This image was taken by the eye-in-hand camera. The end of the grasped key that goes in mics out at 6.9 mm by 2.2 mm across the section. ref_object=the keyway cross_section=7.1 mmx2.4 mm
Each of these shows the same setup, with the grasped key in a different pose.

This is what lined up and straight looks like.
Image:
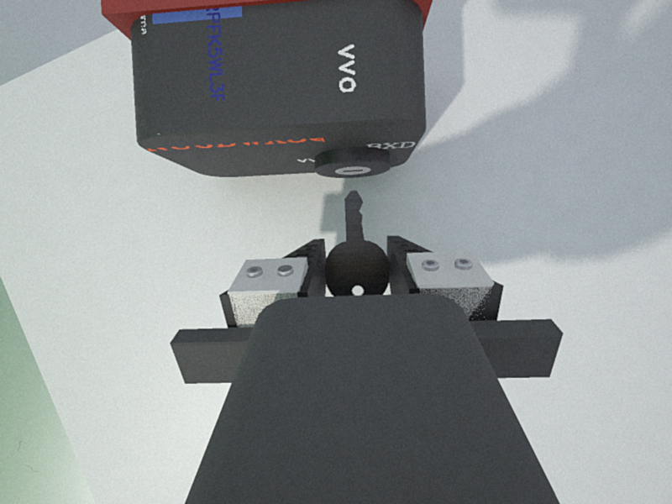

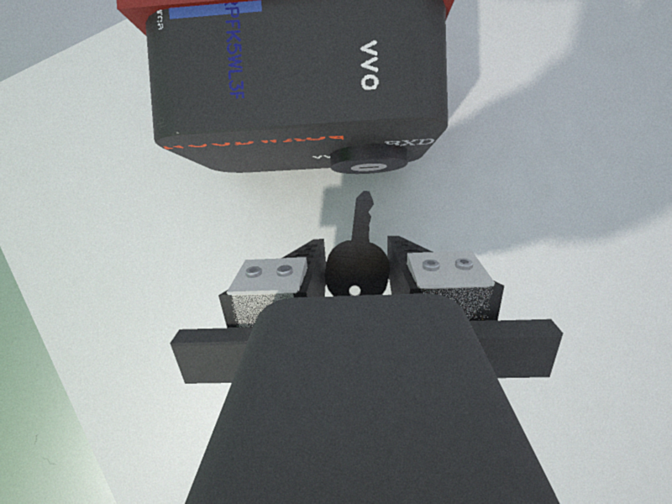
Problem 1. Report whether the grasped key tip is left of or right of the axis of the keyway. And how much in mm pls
Left, 1.2 mm
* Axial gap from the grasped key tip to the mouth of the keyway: 8.5 mm

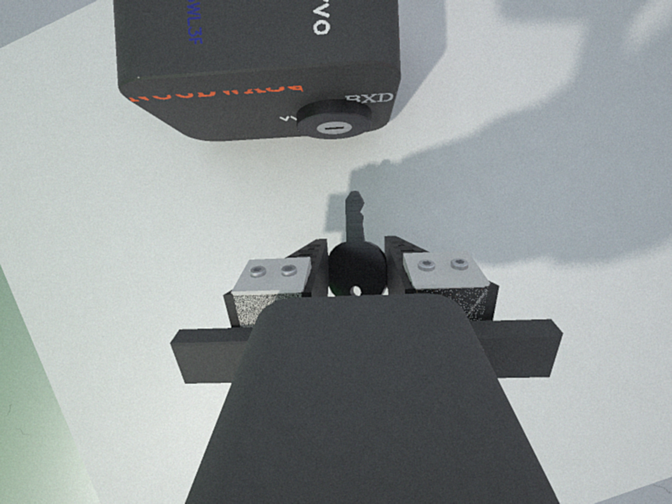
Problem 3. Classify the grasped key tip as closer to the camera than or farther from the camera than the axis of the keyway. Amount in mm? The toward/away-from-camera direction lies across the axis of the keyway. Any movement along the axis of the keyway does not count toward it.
Closer, 3.5 mm
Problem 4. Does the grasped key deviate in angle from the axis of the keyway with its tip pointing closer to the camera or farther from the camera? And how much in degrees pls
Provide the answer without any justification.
Closer, 3°
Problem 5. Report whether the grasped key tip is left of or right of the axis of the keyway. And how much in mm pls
Right, 6.5 mm
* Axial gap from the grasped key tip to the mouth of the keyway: 24.1 mm

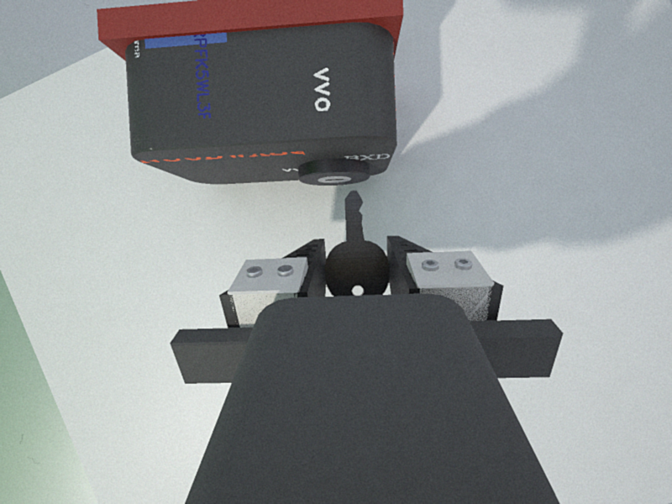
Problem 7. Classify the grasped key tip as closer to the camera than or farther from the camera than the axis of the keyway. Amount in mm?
Closer, 8.2 mm
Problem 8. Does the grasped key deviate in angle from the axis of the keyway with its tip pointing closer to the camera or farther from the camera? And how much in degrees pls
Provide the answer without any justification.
0°
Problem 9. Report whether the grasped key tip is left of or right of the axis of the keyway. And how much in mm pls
Right, 7.1 mm
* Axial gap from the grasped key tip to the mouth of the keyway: 6.0 mm

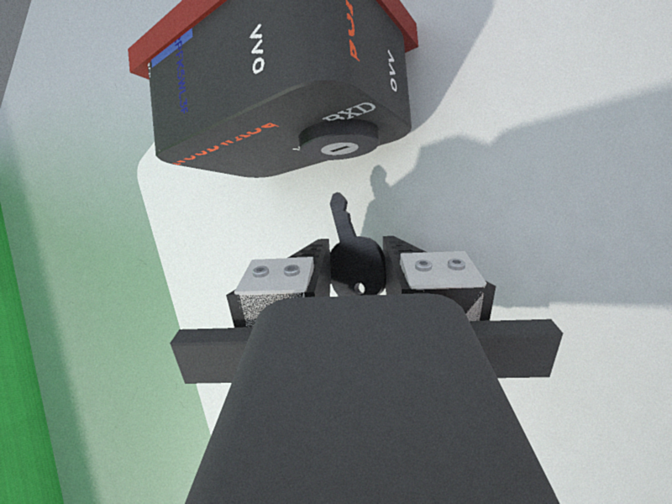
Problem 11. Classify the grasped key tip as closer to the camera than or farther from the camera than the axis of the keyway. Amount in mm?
Farther, 9.7 mm
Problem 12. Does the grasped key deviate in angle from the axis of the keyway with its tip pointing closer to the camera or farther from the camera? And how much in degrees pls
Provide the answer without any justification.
Farther, 6°
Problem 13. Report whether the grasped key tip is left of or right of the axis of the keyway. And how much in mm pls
Left, 2.7 mm
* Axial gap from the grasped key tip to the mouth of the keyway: 13.4 mm

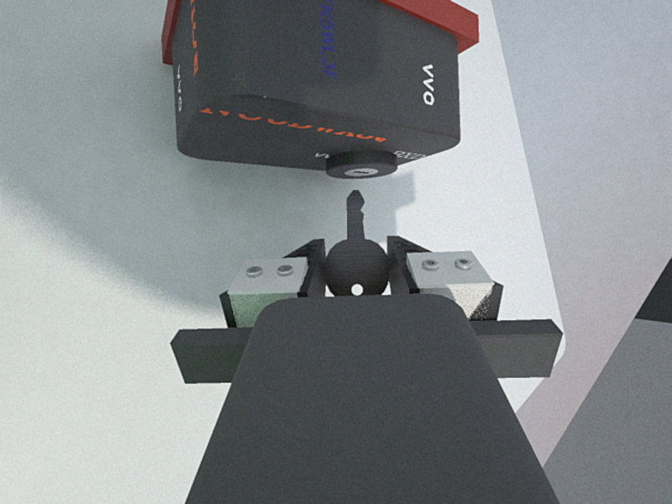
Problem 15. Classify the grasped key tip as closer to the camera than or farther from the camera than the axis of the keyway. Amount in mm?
Closer, 5.9 mm
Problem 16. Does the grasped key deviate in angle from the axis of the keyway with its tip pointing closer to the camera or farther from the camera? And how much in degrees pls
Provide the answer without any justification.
Farther, 5°
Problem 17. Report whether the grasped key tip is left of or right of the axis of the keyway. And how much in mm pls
Left, 2.4 mm
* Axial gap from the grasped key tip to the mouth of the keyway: 7.8 mm
